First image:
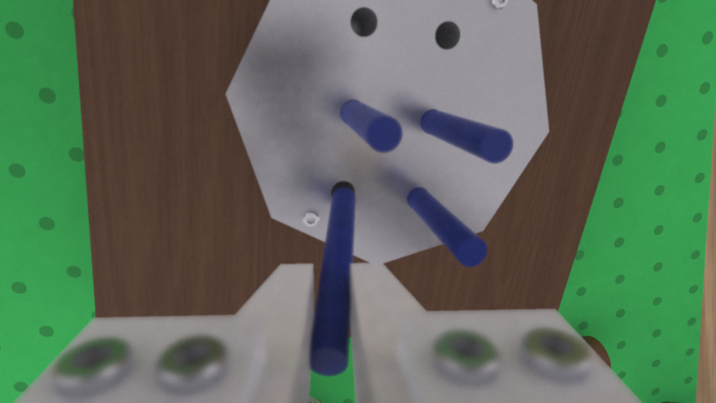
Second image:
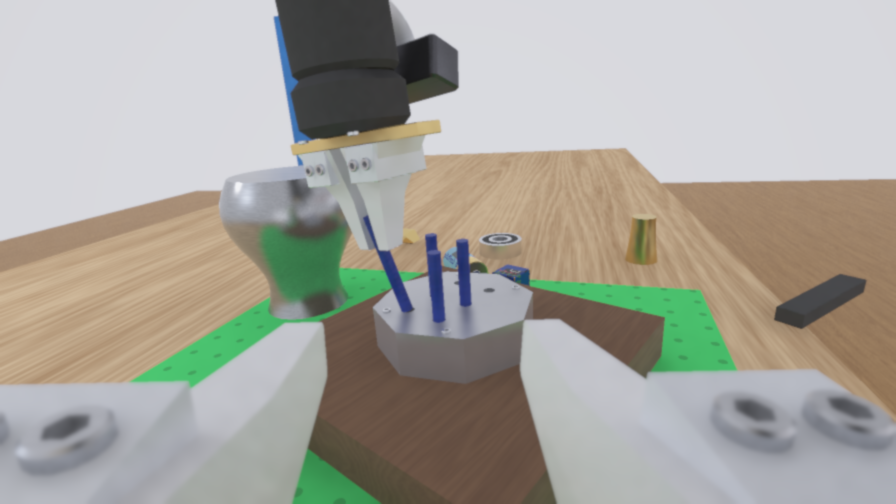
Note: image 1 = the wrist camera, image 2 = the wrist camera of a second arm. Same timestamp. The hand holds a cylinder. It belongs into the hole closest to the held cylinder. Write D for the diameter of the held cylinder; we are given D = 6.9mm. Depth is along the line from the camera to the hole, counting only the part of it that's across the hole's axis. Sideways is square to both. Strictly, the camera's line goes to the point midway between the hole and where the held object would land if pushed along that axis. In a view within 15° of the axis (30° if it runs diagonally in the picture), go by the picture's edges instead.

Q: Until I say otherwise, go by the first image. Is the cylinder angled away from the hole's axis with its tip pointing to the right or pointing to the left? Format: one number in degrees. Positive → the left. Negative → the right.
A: -14

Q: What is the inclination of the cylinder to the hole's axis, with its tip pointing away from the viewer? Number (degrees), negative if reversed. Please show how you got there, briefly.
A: Tip at (343, 198)
50 mm back along its center line: (331, 329)
If it were straight, that would be at (382, 285)
The difference has a component of 23.9 px away from the viewer
At about 4.79 px/mm, that's 23.9 / 4.79 = 5.0 mm
Its back end leans asin(5.0 / 50) = 6° that way, so its tip points toward the viewer
So: -6

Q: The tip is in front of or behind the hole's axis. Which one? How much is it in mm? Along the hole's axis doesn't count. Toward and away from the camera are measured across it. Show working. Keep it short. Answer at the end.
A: The first image: tip at (343, 198), hole at (343, 192)
The second image: tip at (407, 308), hole at (408, 309)
Let g be the gap along the axis, d the offset away from the first image's camera, and s the offset to the right in the first image
s ≈ -0.4 mm
In the first image it looks 1.5 mm out along the axis: 0.32 g + 0.95 d + 0.01 s = 1.5
In the second image it looks 0.5 mm out along the axis: 0.91 g - 0.4 d - 0.13 s = 0.5
Solving: g = 1.0 mm, d = 1.2 mm
So: 1.2 mm behind
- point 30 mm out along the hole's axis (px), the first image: (361, 232)
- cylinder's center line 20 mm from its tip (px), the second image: (394, 278)
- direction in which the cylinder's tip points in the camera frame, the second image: [0.31, 0.88, 0.35]
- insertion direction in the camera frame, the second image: [0.06, 0.95, 0.31]
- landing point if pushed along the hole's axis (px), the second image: (407, 310)
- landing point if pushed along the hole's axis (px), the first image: (343, 196)
